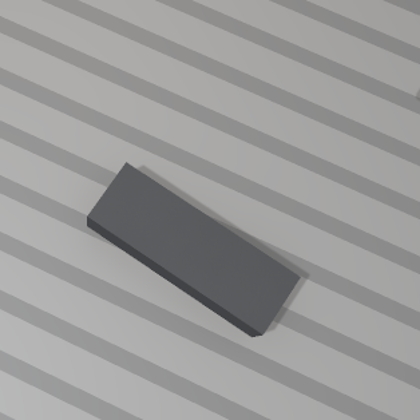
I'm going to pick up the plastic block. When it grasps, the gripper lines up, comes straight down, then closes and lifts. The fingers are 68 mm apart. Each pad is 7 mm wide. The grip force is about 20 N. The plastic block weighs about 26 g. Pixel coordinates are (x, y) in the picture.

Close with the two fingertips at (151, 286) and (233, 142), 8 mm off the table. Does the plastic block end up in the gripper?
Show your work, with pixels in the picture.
Way in: clear.
The fingers overlap it by 5 mm from their tips.
Width at the pads: 27 mm
Once gripped, the pads press on it about 10° from head-on.
Weight: about 26 g
Center of mass: (189, 250), 6 mm horizontally from the middle of where it's gripped
The pads can hold that.
Answer: Yes.
